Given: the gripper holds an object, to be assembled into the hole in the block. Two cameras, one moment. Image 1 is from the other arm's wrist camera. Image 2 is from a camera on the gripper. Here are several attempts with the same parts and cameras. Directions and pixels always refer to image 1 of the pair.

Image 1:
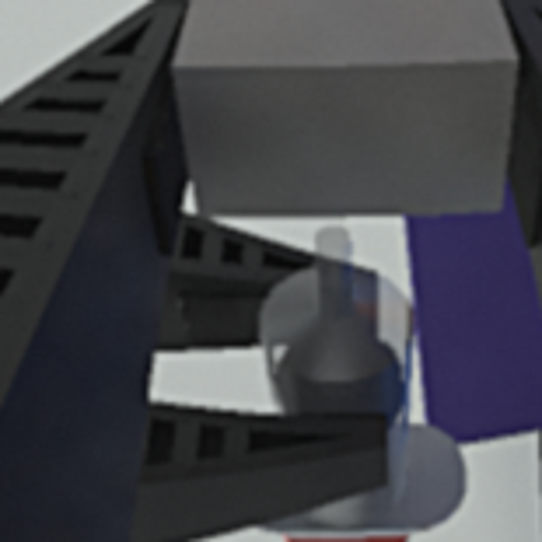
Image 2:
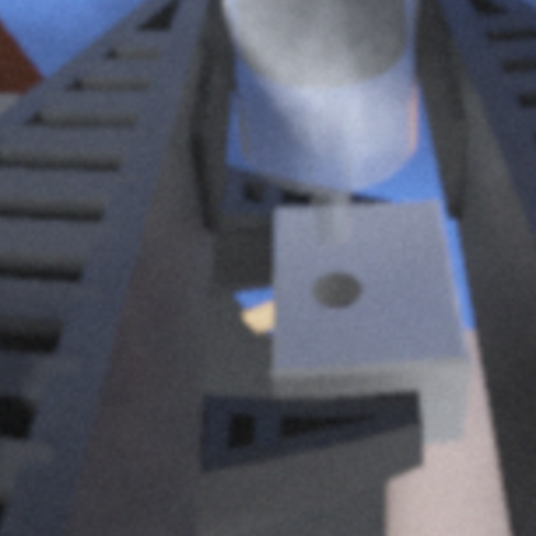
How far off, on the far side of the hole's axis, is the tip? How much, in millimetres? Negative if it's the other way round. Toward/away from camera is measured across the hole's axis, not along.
0
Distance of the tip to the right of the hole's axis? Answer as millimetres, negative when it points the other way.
0
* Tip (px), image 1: (333,236)

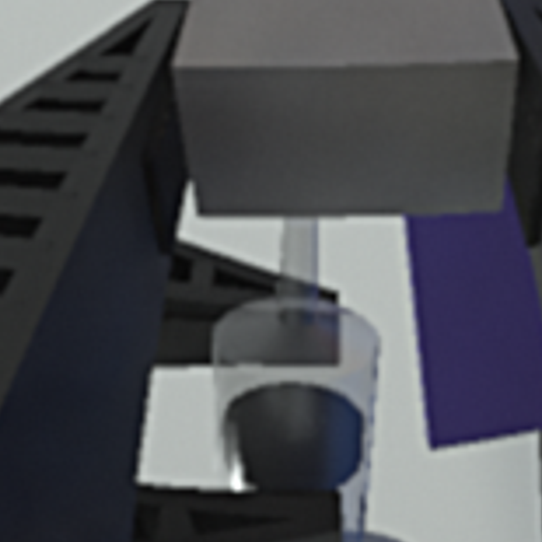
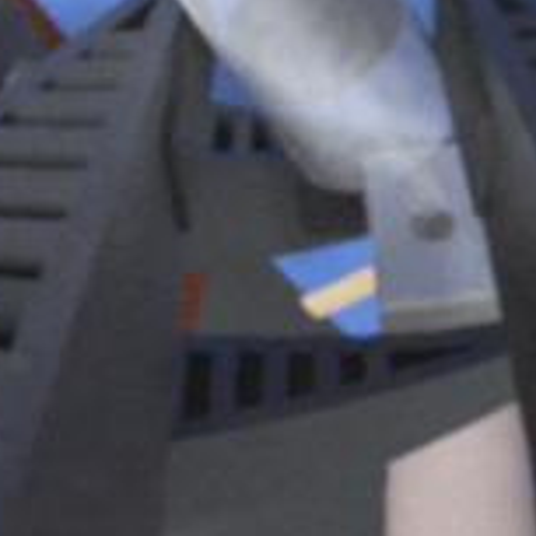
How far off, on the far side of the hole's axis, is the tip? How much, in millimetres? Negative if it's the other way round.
0
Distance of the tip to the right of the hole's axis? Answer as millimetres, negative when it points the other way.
-4
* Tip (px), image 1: (300,219)

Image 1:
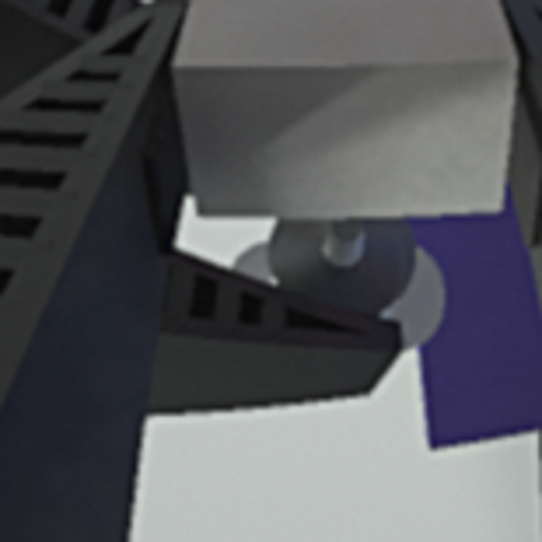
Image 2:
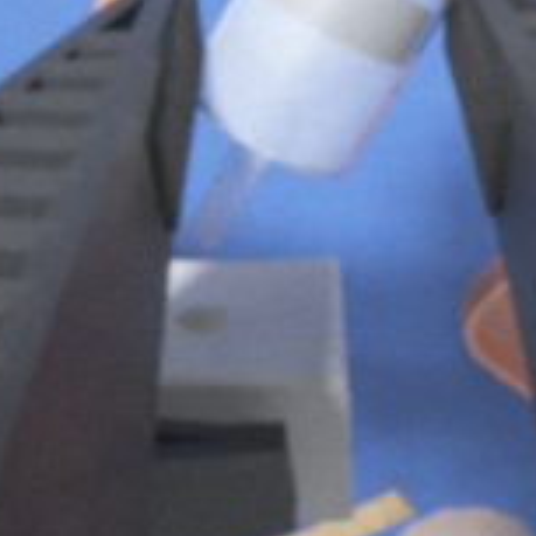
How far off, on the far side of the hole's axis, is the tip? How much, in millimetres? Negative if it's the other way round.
0
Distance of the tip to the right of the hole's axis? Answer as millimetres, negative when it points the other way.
2
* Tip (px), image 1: (346,227)
